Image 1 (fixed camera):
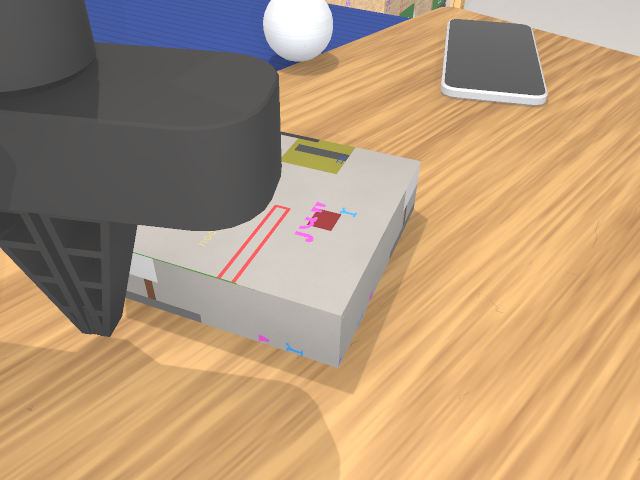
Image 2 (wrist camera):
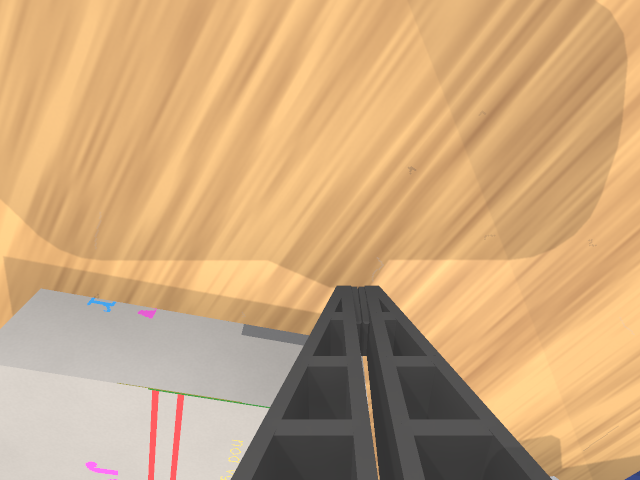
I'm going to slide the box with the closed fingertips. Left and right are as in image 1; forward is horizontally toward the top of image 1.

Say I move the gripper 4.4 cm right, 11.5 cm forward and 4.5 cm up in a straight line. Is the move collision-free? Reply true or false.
false
